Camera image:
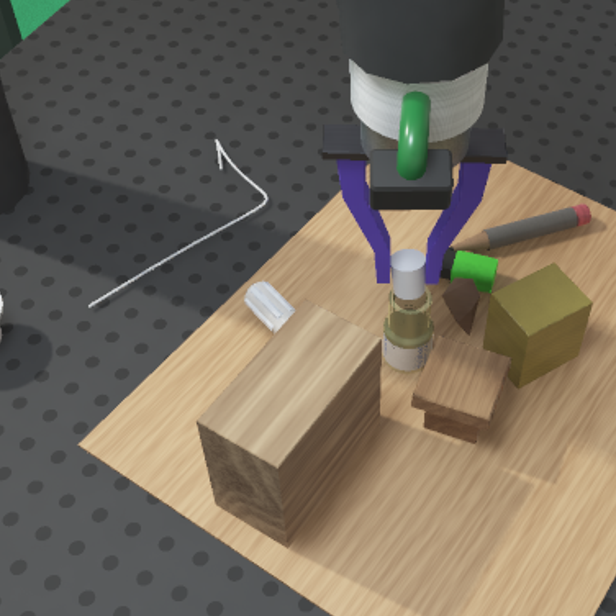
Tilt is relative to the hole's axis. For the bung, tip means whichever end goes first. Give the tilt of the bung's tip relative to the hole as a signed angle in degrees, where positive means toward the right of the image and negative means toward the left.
+5°
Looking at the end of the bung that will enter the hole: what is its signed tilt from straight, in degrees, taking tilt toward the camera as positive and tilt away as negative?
10°
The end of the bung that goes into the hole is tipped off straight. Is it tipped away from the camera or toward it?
toward
